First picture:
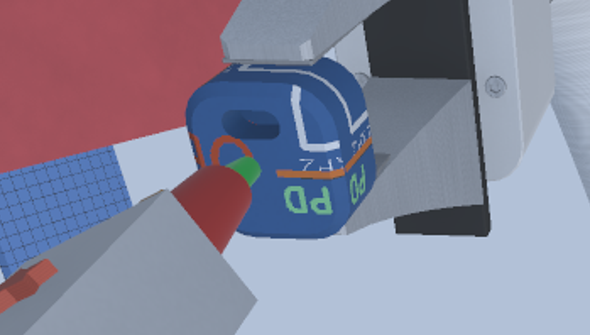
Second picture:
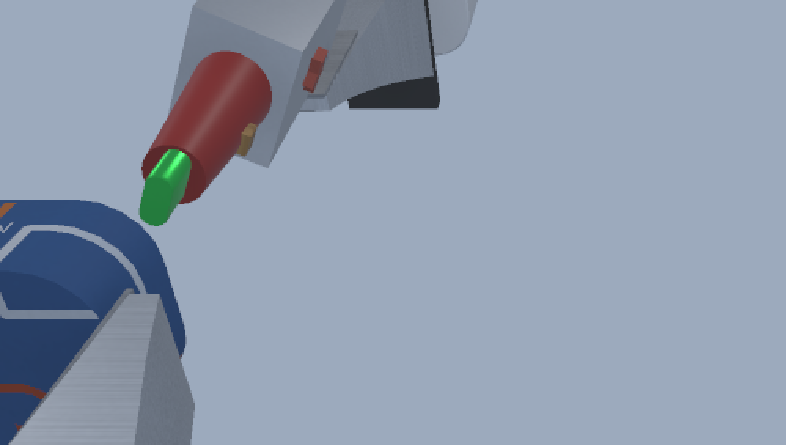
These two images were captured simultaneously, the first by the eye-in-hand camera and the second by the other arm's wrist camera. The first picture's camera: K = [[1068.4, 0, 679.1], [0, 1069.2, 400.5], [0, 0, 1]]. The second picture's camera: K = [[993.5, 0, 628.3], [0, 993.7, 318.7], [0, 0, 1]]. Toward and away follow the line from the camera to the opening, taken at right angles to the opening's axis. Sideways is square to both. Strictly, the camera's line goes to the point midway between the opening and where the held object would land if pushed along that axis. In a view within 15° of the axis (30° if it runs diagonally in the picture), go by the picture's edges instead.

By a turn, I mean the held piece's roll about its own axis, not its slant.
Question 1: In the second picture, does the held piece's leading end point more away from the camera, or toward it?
Toward
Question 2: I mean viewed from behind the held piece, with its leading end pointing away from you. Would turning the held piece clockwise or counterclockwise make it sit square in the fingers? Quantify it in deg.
Clockwise, 26 degrees
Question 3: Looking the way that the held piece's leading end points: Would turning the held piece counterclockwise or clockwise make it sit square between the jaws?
Clockwise
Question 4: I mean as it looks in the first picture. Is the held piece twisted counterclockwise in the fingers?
Yes
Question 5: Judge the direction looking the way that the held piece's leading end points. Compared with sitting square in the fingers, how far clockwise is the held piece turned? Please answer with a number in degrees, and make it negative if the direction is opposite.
-26
